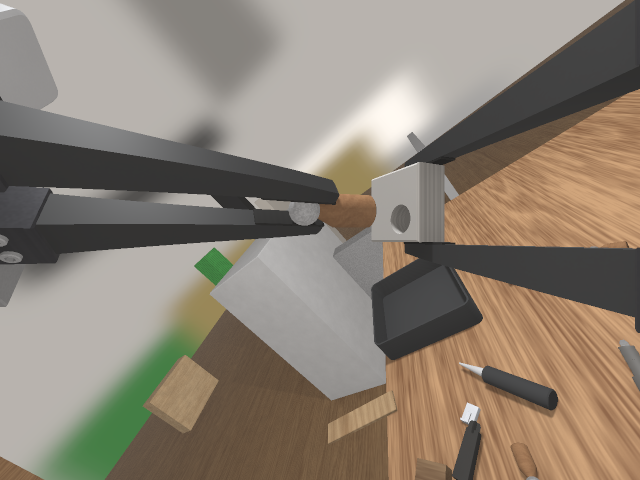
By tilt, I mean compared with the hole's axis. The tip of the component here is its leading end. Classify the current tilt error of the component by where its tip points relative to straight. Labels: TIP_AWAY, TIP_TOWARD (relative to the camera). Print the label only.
TIP_TOWARD

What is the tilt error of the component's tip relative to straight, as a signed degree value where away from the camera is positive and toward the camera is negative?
-3°

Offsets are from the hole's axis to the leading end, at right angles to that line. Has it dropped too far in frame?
No

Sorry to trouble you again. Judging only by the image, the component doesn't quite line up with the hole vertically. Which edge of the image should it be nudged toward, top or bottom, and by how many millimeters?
Bottom, 2.8 mm

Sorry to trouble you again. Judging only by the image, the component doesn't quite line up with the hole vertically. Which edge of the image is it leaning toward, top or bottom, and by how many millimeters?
Top, 2.8 mm

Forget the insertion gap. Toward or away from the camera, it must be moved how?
Away from the camera
